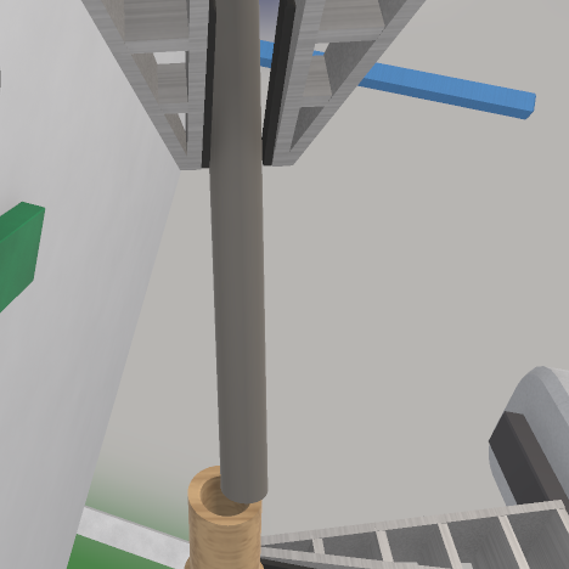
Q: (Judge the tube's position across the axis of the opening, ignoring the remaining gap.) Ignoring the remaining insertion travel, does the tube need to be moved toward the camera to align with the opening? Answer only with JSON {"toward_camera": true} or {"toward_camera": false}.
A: {"toward_camera": false}
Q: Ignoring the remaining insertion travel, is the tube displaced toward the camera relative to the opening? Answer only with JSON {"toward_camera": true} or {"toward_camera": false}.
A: {"toward_camera": true}
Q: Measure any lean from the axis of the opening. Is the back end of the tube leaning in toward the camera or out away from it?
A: away
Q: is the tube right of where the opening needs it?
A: yes
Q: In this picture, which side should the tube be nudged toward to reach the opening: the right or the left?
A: It should be nudged toward the left.
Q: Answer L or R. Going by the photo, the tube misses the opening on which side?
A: R
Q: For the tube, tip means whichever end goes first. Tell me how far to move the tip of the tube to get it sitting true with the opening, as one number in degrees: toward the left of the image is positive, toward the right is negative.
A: 2°
